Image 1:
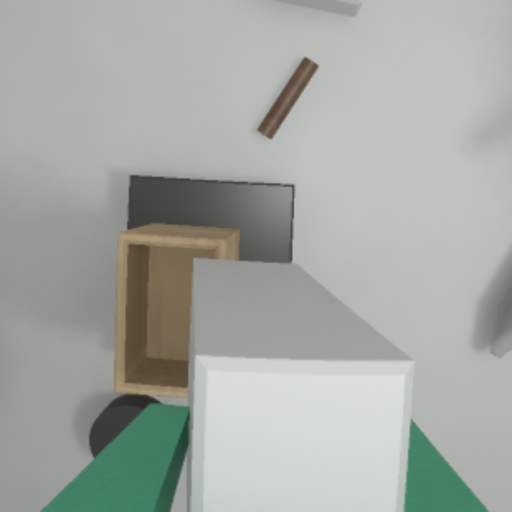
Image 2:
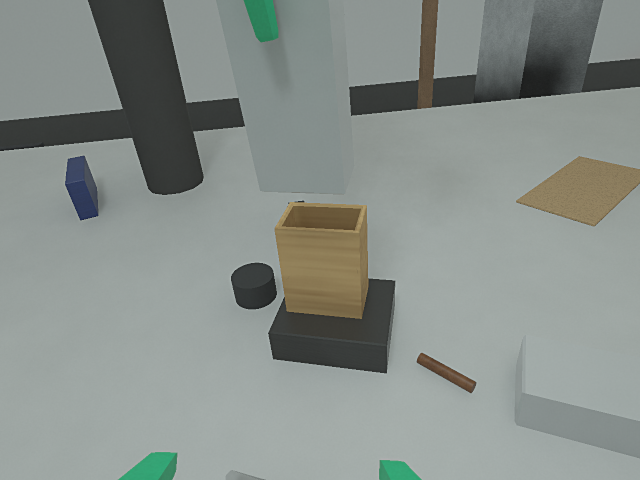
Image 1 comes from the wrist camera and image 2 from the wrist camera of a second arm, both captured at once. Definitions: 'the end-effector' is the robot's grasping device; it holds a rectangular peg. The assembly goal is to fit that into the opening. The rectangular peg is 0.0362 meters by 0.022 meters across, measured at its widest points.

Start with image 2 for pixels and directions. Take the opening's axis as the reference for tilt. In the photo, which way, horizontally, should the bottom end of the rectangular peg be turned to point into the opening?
Left

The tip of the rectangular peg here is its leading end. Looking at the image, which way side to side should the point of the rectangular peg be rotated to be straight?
Left

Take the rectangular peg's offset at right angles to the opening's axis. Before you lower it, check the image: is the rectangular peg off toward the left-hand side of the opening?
Yes

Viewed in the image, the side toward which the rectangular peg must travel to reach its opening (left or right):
Right

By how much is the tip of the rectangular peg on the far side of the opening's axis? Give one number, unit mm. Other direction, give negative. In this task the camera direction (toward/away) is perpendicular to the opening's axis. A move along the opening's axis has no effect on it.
-19.5

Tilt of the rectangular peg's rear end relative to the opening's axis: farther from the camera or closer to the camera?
Closer

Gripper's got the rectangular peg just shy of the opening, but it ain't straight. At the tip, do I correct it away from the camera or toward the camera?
Toward

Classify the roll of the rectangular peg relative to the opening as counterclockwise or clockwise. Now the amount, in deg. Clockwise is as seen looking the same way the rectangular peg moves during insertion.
1 deg clockwise

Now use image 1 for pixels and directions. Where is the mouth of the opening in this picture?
x=168, y=318

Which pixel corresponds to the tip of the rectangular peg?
x=240, y=342

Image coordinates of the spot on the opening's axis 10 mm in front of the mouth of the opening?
x=162, y=324

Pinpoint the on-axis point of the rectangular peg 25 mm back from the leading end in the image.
x=248, y=369

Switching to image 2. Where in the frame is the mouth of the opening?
x=321, y=215

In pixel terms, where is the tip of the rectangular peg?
x=308, y=180

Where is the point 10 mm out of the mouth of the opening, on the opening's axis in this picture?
x=320, y=198

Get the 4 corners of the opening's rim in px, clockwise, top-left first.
x=293, y=204, x=361, y=206, x=354, y=229, x=280, y=225

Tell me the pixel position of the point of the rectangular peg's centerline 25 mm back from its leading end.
x=300, y=125

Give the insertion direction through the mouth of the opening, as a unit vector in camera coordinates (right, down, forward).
[0.07, 0.84, 0.53]

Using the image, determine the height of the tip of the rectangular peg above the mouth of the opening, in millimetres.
28.7

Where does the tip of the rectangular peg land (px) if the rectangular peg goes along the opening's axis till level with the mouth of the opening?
x=313, y=237

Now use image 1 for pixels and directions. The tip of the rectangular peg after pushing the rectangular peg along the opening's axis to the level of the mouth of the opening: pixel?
x=247, y=320

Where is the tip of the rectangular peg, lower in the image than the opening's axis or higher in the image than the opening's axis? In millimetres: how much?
0.1 mm lower
